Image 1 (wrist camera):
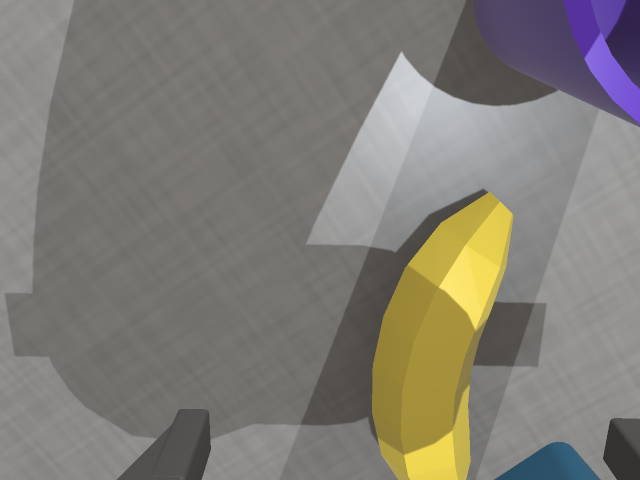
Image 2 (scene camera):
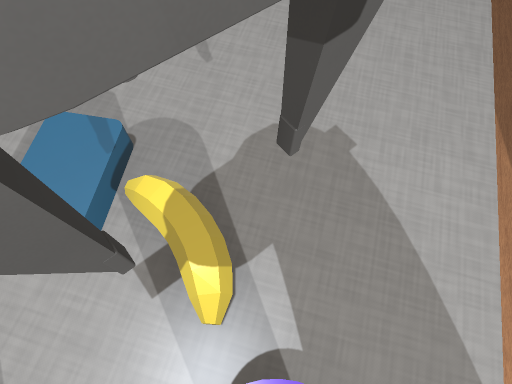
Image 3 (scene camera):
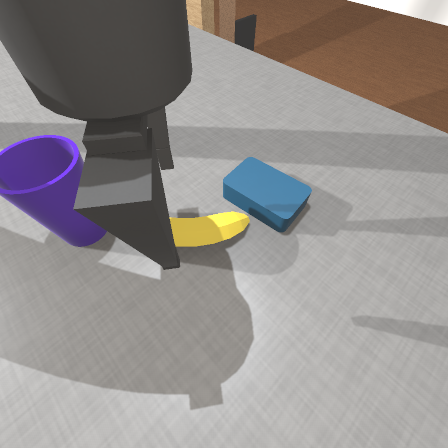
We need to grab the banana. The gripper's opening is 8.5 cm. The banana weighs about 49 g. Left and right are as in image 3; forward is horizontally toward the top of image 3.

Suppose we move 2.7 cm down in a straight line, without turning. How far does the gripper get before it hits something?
All the way
